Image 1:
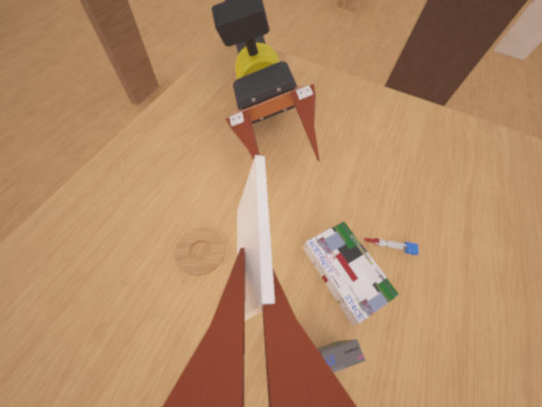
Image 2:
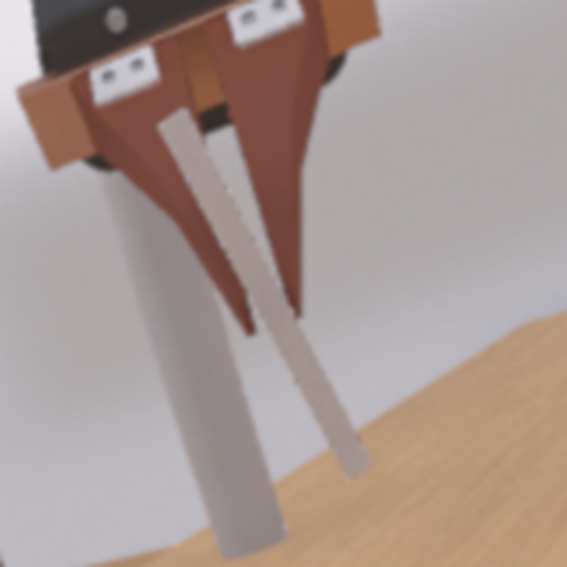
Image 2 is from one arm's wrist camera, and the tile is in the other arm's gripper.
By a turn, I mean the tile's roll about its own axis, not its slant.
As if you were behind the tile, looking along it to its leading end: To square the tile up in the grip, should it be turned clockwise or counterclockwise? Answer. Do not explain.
Counterclockwise
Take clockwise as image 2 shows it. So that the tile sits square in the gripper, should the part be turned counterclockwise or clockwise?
Clockwise
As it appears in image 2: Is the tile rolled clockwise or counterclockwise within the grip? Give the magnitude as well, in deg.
Counterclockwise, 12°
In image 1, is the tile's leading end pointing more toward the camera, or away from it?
Away
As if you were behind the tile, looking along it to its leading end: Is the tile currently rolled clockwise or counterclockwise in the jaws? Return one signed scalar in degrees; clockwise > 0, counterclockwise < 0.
12
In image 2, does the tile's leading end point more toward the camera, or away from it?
Toward
